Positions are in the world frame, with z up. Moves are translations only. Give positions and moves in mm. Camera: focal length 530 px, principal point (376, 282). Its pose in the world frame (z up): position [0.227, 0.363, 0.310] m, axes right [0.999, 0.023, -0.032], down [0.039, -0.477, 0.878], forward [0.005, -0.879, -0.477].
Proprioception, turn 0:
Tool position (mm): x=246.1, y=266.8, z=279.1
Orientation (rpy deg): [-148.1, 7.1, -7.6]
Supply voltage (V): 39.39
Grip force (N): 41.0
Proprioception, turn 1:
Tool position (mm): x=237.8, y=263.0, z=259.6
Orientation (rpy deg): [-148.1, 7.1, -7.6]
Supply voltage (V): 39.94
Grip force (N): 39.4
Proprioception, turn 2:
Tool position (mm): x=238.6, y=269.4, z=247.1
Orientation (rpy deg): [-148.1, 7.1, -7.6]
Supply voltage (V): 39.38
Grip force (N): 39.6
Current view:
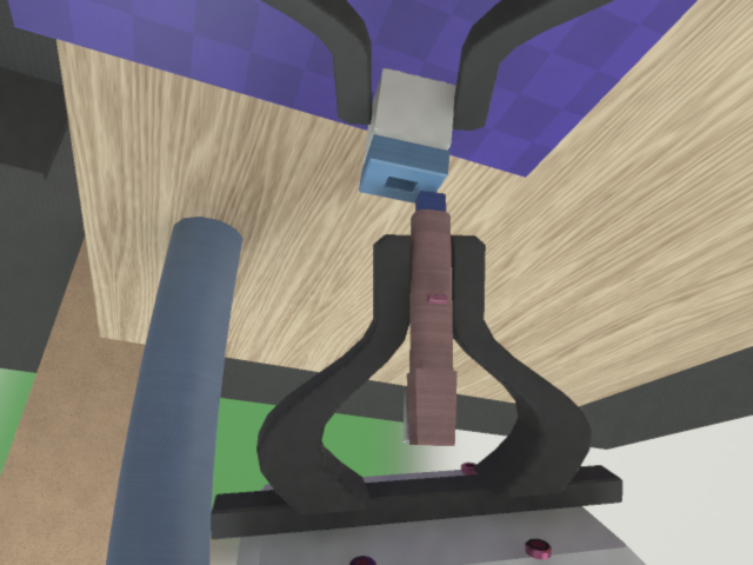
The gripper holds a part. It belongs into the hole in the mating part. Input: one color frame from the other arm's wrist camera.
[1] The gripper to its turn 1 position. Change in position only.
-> x=-0.8, y=-6.4, z=12.5
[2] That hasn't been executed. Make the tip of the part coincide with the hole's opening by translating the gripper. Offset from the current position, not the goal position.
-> x=-6.7, y=2.8, z=-0.5
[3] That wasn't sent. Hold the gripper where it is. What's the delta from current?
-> x=0.0, y=0.0, z=0.0
